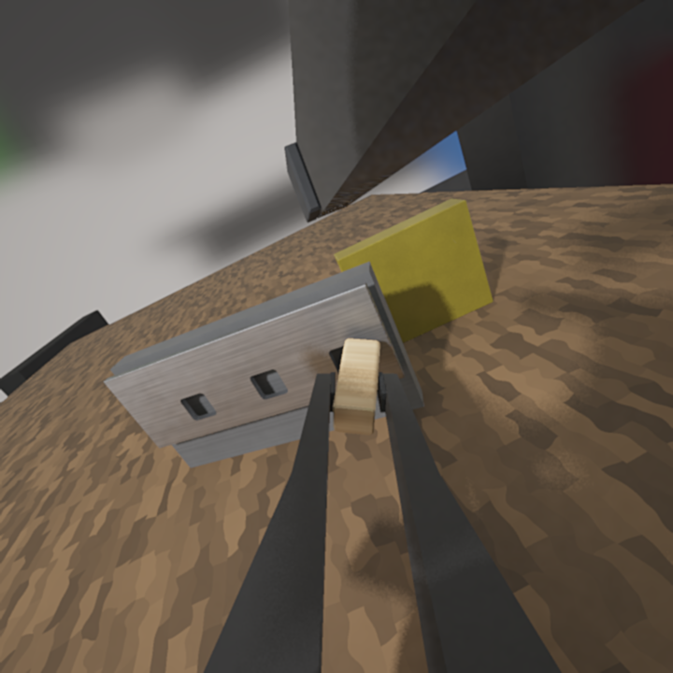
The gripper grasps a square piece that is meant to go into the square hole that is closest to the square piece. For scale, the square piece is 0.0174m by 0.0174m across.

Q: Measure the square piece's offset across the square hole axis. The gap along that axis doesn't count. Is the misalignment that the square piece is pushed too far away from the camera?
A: No
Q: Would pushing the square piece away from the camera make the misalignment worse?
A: No
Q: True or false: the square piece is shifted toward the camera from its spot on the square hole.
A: True
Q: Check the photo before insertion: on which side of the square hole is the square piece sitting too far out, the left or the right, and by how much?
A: The right, 6.4 mm
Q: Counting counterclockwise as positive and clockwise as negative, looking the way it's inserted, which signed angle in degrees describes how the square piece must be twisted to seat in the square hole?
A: 24°
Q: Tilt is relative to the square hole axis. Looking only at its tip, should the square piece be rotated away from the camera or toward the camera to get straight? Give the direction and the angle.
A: Away from the camera, 10°
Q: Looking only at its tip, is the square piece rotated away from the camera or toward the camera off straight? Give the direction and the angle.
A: Toward the camera, 10°
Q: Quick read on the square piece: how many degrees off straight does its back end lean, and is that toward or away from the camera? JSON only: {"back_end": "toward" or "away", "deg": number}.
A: {"back_end": "away", "deg": 10}
